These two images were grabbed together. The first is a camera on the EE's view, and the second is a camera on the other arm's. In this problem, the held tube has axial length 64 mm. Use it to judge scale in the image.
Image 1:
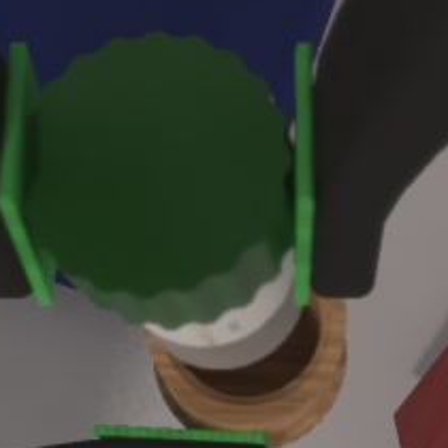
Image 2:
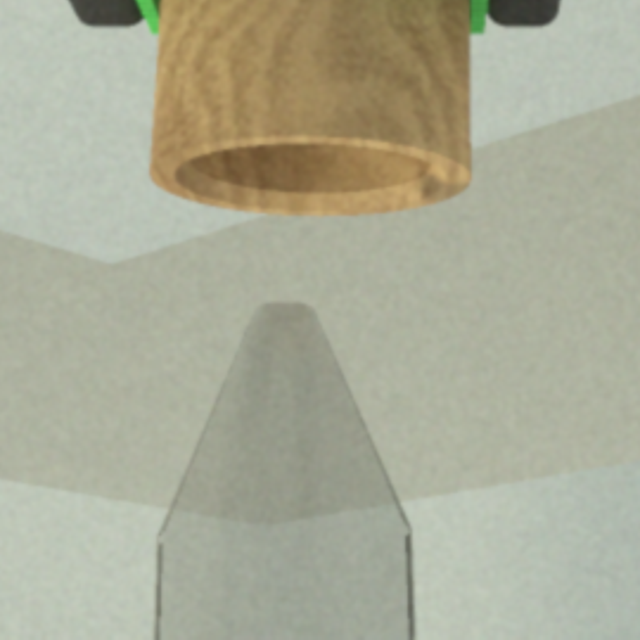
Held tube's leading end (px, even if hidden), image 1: (241, 319)
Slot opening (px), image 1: (246, 320)
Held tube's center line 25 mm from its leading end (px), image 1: (213, 271)
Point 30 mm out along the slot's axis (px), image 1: (241, 276)
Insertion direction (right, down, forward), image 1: [0.00, 0.22, 0.98]
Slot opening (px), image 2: (311, 179)
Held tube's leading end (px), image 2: (284, 310)
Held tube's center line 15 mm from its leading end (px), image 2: (284, 493)
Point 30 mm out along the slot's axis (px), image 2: (301, 542)
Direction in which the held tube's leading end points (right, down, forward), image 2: [-0.05, -0.88, 0.47]
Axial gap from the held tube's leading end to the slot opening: 11.4 mm
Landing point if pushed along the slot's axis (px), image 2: (288, 178)
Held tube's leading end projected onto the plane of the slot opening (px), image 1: (243, 334)
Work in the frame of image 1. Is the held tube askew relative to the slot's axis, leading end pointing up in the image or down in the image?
Down
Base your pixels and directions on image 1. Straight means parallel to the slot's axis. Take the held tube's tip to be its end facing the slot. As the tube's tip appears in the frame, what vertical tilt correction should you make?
Tip tilted up
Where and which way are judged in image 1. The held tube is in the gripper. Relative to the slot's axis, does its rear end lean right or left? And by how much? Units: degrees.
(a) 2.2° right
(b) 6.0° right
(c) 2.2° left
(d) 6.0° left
d
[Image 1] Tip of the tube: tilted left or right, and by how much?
Right by 6.0°
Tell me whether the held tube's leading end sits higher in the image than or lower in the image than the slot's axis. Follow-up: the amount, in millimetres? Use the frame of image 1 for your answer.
1.9 mm lower
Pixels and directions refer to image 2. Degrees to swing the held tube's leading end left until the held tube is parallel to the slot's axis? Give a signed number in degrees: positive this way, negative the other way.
-2.1
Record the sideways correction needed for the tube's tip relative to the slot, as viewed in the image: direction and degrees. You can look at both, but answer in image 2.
Right, 2.1°
